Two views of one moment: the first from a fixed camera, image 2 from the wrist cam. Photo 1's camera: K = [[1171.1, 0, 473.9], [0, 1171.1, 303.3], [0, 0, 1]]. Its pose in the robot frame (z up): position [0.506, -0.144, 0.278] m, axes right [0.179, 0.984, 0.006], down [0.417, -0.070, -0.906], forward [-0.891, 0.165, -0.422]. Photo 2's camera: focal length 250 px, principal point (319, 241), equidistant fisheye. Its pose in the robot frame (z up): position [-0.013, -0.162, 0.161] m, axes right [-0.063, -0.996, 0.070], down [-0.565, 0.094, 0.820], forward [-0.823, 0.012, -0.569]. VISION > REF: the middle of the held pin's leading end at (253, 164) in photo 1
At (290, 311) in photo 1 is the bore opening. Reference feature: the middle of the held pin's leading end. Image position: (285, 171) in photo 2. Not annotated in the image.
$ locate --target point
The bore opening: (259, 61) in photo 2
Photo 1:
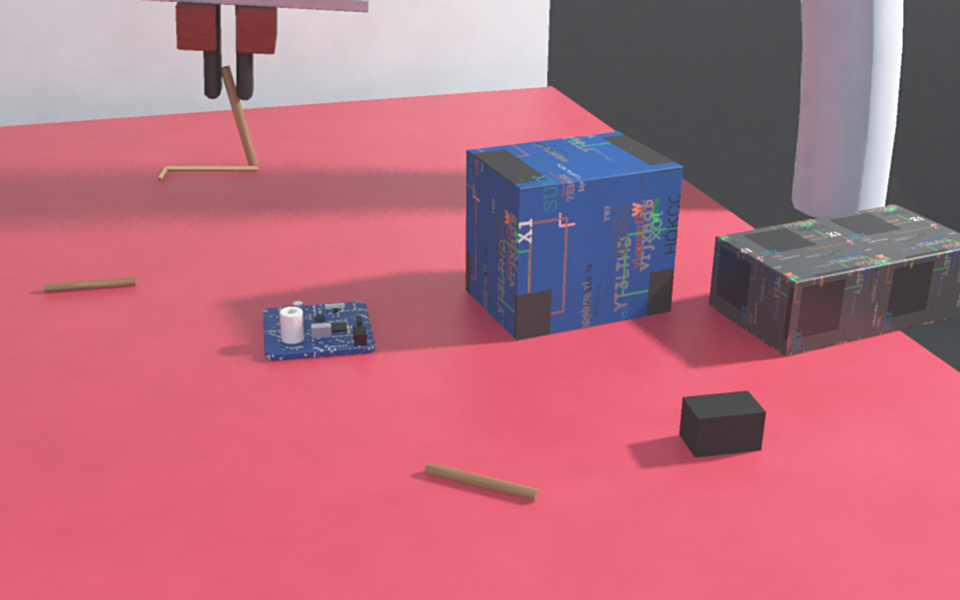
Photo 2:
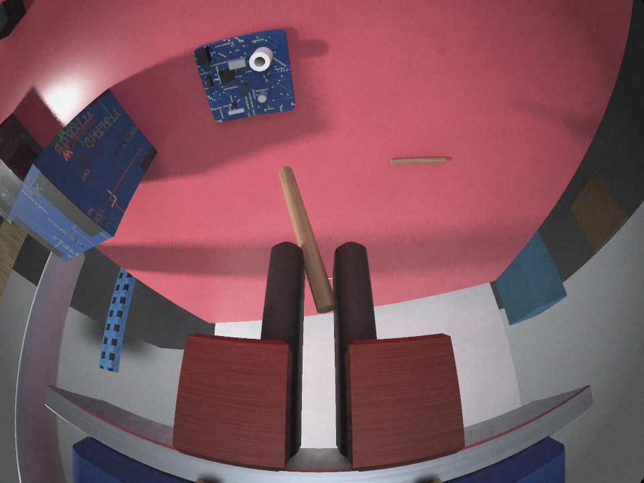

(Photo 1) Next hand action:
Swing the held pin's rear end 12 degrees right, pivoting on its tip. Shift the held pin 13 mm right and 23 mm to the near side. Then slide it straight in.
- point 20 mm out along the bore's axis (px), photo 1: (288, 275)
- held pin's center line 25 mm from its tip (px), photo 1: (239, 116)
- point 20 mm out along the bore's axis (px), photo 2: (254, 71)
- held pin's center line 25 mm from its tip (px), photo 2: (301, 226)
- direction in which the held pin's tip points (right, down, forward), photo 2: [-0.27, -0.80, 0.54]
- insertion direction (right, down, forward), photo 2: [-0.07, -0.82, 0.57]
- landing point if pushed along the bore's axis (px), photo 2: (289, 94)
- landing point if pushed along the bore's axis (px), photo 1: (263, 294)
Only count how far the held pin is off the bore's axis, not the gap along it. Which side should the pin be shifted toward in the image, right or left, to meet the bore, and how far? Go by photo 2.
Left, 21 mm
